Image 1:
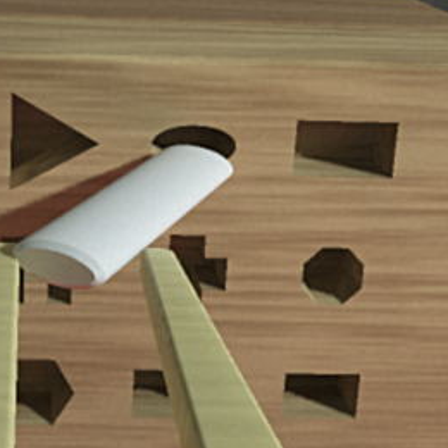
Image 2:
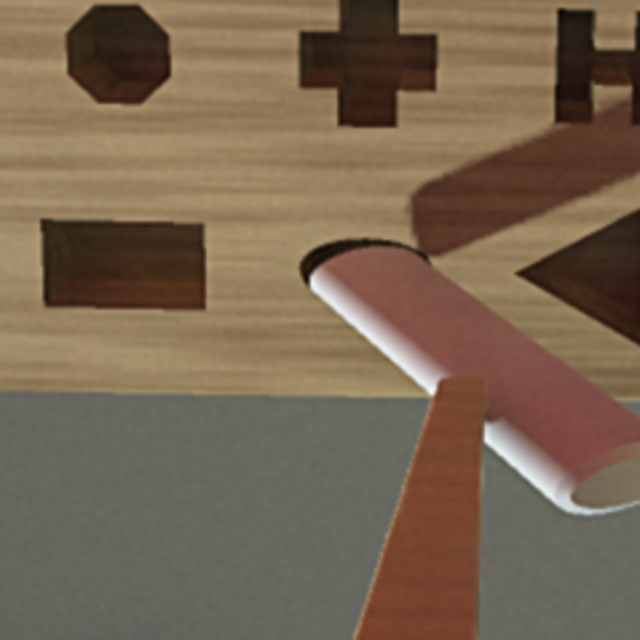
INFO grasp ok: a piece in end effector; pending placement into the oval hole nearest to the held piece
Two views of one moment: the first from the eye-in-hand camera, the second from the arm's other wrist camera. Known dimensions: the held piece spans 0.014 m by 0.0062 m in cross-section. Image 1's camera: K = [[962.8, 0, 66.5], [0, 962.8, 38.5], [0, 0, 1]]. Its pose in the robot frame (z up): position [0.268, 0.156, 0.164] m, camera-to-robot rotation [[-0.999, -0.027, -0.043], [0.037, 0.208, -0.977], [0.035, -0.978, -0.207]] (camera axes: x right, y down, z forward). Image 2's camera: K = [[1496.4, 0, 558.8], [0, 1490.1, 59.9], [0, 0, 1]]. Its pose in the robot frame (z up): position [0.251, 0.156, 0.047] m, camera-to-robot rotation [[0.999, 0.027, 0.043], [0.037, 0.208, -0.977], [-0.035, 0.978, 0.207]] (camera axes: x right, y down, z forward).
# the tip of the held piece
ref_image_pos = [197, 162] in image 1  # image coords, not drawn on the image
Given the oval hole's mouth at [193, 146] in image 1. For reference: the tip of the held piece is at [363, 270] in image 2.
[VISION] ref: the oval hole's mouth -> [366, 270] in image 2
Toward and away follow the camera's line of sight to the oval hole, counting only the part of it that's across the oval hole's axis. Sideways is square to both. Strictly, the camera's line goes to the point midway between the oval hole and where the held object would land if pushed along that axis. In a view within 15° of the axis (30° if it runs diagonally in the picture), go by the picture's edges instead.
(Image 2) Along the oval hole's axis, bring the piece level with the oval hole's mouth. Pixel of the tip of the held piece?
[366, 257]
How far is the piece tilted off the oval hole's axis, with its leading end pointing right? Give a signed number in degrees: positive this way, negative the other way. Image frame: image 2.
-29
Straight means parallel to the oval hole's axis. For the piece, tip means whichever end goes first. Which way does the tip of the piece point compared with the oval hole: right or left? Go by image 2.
Left
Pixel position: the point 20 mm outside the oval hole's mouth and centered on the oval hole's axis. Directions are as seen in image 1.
[213, 184]
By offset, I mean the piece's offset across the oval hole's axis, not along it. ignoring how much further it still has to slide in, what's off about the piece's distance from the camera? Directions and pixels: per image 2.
it's too close
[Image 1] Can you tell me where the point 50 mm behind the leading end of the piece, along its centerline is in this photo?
[70, 254]
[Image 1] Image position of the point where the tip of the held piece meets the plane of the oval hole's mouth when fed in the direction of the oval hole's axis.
[193, 154]
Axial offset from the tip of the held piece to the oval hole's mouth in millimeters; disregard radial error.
4 mm
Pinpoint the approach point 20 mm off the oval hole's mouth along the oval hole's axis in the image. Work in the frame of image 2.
[349, 335]
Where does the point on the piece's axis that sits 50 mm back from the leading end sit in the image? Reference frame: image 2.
[599, 458]
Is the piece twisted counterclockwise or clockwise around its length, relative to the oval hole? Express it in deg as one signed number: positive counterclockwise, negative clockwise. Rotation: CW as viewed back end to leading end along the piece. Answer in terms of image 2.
-1
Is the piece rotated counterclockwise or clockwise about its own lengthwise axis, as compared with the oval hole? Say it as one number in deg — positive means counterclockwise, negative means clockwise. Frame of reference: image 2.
-1
